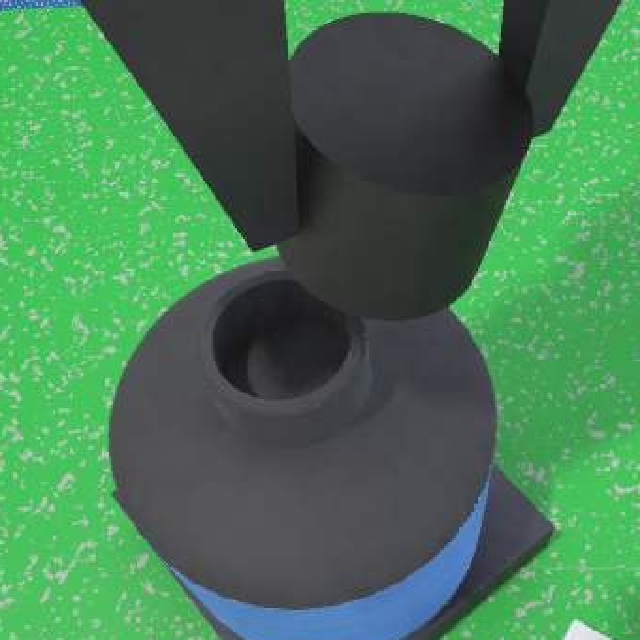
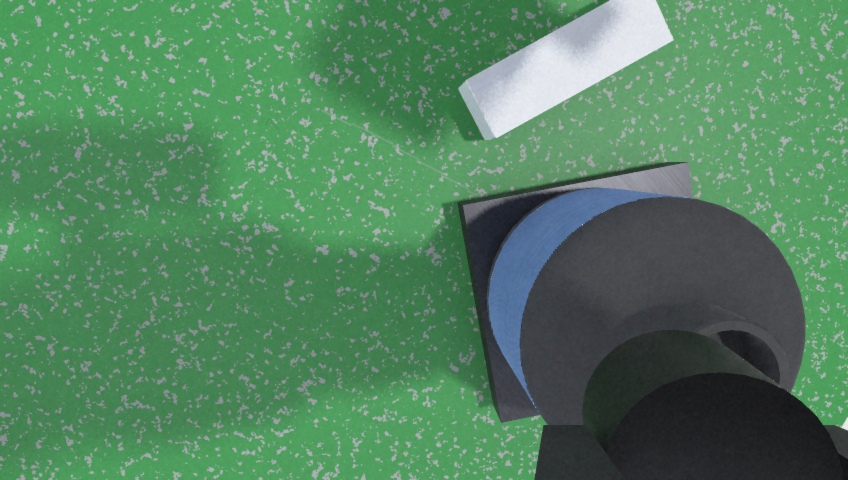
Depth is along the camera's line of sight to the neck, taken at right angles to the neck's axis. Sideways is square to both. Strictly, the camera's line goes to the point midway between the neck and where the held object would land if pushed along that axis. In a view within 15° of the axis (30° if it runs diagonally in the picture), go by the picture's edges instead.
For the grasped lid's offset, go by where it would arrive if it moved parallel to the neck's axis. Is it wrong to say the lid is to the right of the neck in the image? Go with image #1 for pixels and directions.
No

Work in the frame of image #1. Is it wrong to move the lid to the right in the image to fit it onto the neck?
Yes

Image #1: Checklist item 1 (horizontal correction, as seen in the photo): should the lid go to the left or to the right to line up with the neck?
Left

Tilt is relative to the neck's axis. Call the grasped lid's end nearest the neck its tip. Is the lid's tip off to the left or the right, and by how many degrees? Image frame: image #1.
The left, 12°

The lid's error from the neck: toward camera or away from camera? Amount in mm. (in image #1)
Away from camera, 6.4 mm.
